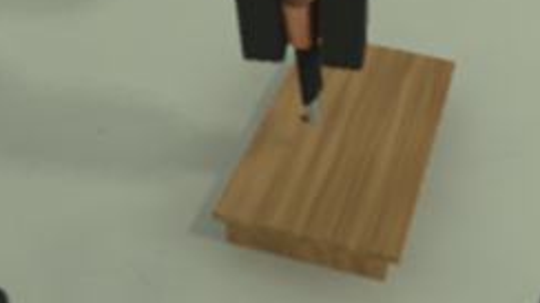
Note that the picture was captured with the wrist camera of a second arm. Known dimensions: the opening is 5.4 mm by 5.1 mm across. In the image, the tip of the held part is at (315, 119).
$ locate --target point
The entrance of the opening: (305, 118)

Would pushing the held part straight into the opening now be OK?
No. Swing the held part's back end 5° right and 18° farther from the camera, pivoting on its lower end. Turn it 17° counterclockwise, as seen from its back end. Move the held part 0.0033 m left and 0.0171 m farther from the camera. Then guide it straight in.
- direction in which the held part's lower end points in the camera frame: [0.11, 0.37, 0.92]
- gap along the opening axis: 0.0135 m
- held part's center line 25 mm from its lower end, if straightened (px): (318, 52)
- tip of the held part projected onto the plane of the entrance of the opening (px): (314, 152)
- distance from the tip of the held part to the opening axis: 0.0174 m
